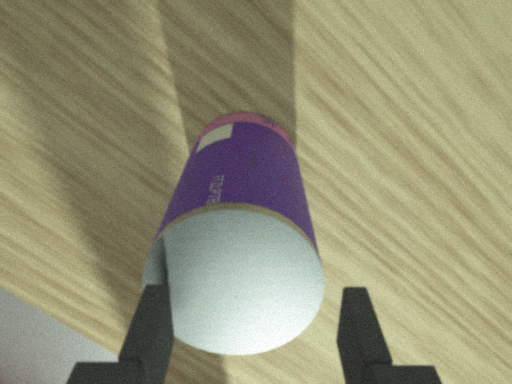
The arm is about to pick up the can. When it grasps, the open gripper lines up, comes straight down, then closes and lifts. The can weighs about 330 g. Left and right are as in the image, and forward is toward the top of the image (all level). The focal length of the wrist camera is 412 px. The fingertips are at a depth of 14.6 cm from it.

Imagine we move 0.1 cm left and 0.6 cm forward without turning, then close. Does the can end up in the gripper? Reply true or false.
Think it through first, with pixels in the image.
Open fingertips: (168, 300) and (338, 302)
Their height above the table: 12.9 cm
Way in: clear.
Between the pads: nothing. They close 0.7 cm short of it.
Answer: false
